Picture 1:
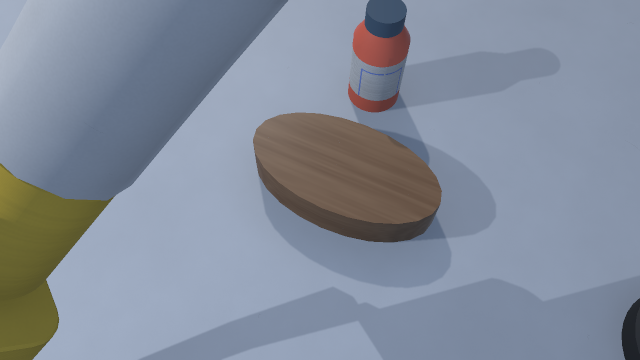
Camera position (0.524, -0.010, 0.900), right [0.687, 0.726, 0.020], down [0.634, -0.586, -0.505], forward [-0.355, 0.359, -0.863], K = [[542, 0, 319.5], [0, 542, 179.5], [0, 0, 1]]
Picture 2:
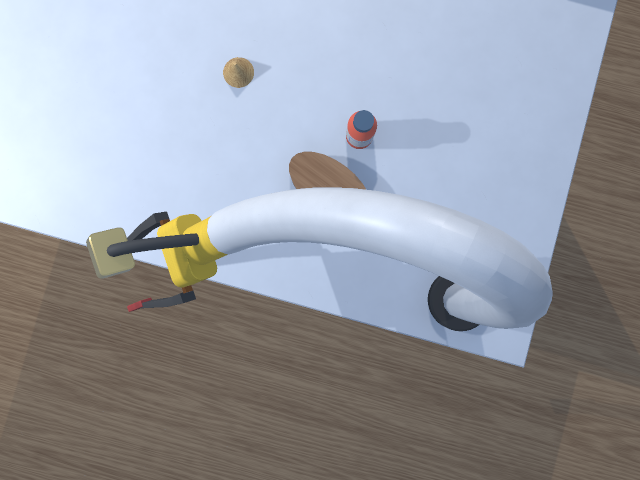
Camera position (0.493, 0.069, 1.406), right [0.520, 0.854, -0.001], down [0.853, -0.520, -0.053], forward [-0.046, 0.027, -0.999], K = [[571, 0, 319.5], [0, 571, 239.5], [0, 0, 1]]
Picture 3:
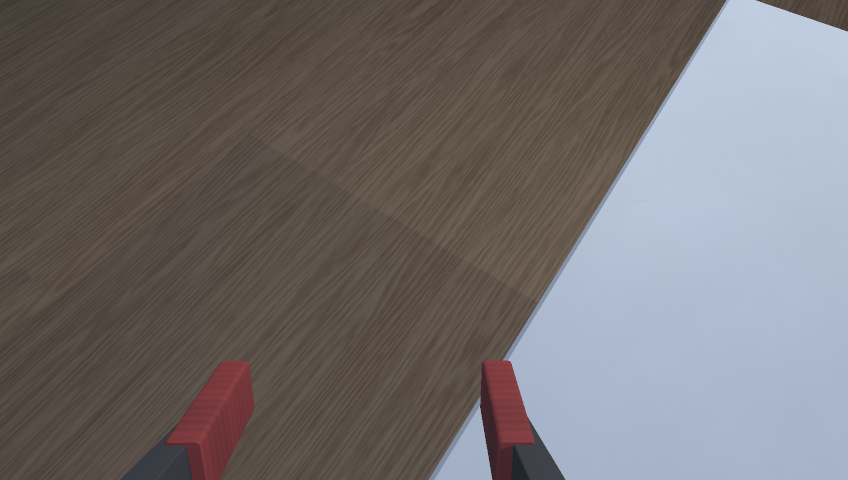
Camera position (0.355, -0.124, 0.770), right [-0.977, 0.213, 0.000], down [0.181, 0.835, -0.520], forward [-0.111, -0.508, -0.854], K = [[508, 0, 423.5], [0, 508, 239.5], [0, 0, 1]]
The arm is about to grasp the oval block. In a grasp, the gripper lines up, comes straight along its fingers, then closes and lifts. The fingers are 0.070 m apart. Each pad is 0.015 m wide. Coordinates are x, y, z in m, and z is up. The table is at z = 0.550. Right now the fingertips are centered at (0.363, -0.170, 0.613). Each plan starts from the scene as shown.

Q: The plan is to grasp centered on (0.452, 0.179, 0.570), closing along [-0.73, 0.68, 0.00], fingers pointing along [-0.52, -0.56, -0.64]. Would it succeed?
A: No.

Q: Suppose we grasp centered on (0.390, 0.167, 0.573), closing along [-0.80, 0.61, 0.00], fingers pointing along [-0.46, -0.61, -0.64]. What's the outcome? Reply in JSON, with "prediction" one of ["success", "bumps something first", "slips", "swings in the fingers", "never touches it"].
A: {"prediction": "bumps something first"}
